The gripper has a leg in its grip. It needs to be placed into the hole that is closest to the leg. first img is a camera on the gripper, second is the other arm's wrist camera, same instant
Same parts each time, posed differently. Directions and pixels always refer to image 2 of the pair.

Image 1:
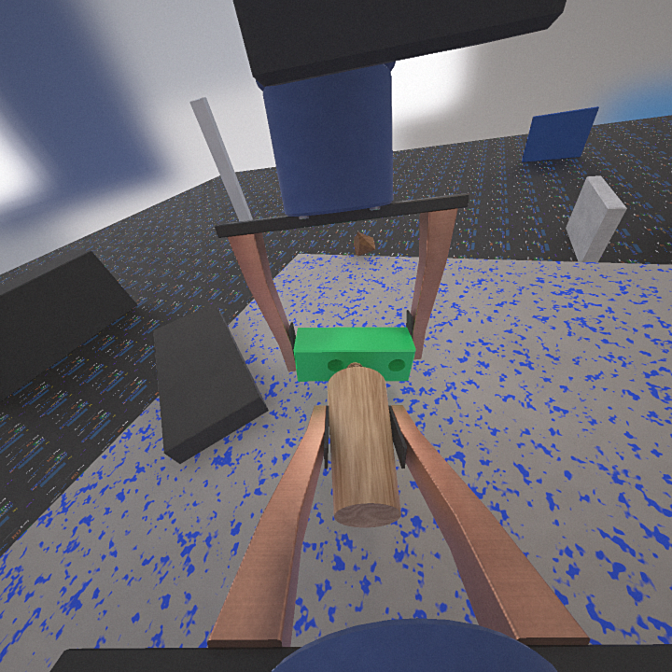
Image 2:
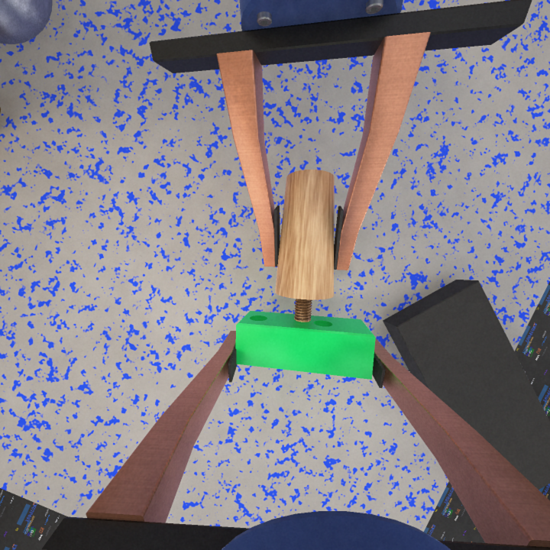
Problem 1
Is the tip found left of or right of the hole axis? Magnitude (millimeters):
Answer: Left, 11.6 mm

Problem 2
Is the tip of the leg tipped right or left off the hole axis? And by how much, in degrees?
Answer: 0°
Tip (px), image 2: (302, 319)

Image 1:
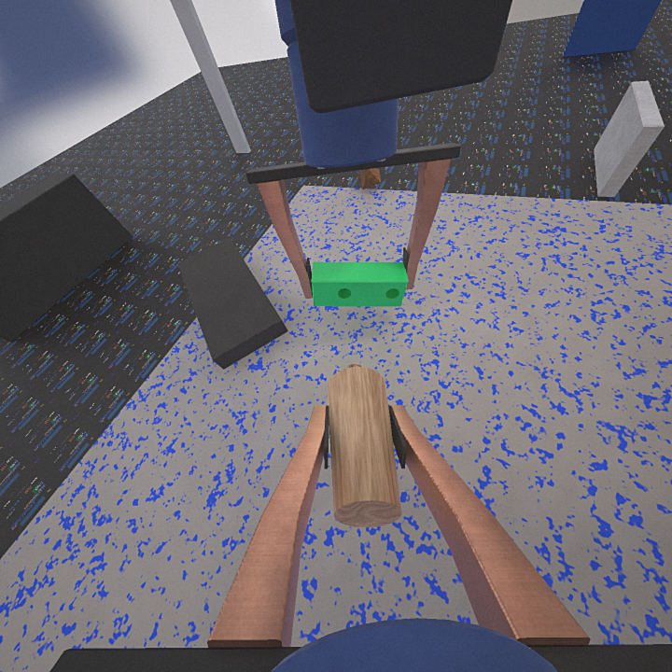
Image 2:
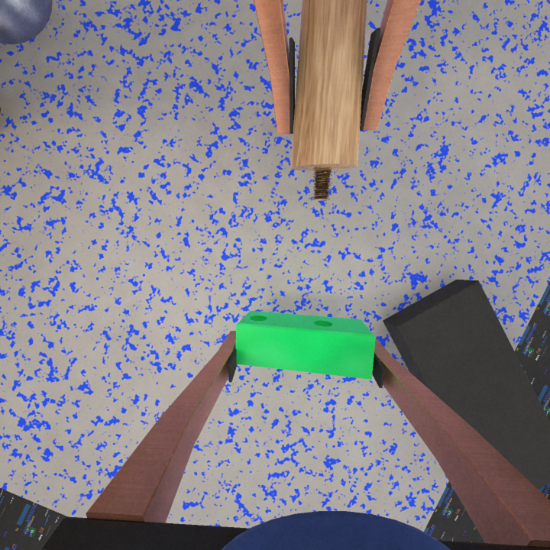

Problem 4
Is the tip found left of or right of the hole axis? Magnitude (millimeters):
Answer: Left, 5.1 mm

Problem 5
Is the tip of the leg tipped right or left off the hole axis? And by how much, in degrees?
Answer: Left, 1°
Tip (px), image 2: (320, 200)

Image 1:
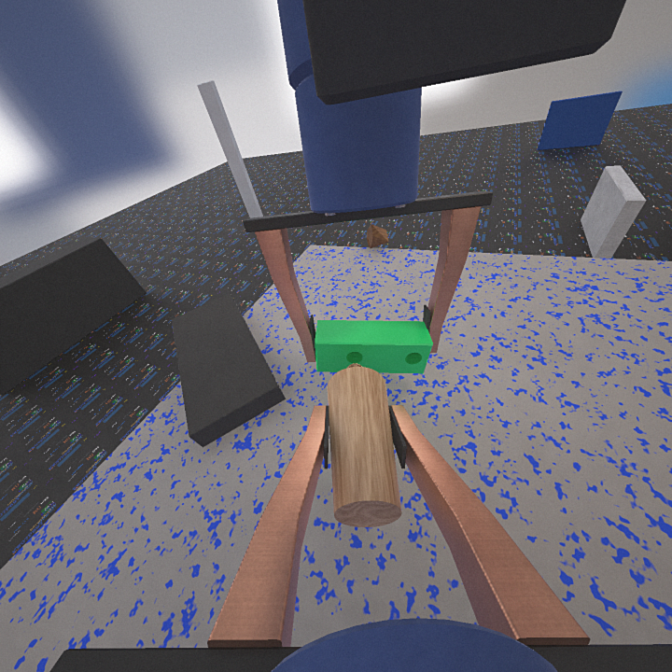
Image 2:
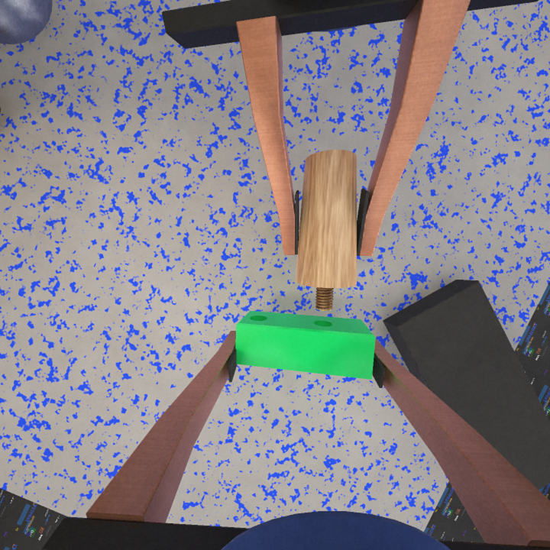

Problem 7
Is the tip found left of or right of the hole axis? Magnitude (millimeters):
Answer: 0.0 mm

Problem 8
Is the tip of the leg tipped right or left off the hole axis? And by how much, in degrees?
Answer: Right, 1°
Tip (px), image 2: (323, 308)

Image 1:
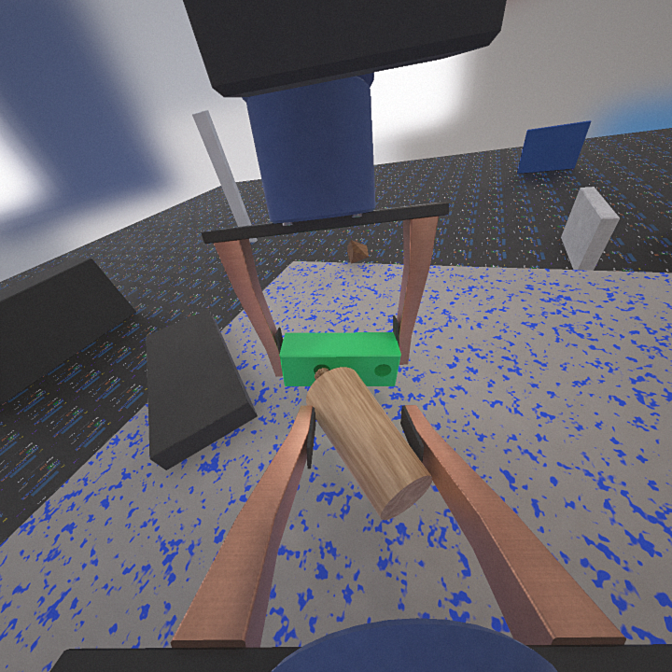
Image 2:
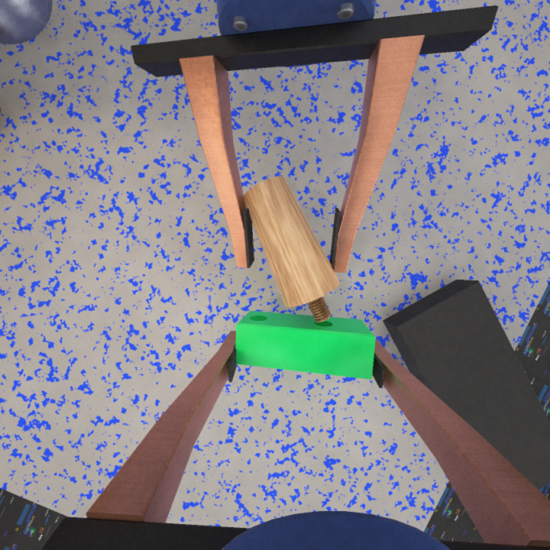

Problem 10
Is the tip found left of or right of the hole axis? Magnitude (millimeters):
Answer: Right, 0.1 mm

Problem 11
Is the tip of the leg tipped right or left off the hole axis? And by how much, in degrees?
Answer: Right, 27°
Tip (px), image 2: (323, 318)
